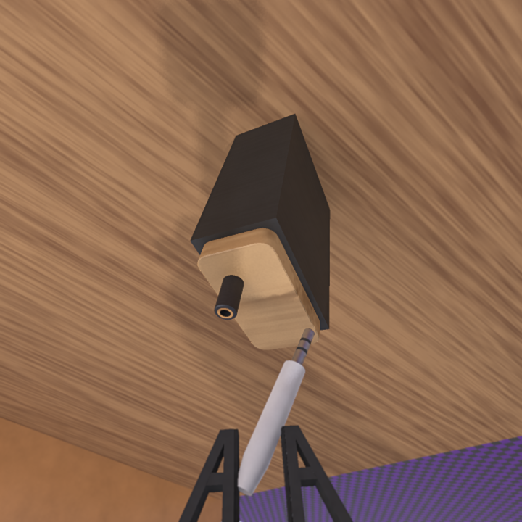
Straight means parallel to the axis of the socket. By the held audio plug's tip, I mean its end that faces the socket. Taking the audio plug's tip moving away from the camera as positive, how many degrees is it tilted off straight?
-3°

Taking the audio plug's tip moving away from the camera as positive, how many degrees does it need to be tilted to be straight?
3°

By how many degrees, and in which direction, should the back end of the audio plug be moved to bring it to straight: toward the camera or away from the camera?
3°, toward the camera

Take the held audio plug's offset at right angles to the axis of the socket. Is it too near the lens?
Yes

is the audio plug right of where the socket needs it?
yes

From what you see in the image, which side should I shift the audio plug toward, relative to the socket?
The left

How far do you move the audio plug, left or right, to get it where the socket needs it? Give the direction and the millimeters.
28.9 mm left

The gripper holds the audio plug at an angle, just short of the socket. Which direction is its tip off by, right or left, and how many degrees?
Right, 16 degrees
